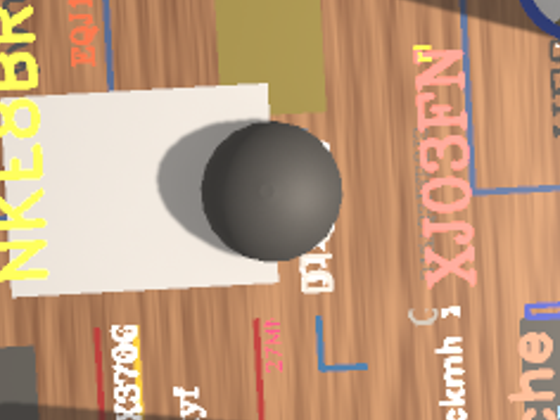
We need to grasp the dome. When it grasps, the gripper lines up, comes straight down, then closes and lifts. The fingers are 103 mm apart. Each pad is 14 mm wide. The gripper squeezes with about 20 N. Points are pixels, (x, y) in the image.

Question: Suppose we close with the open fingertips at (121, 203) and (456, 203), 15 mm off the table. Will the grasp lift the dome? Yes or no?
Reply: No
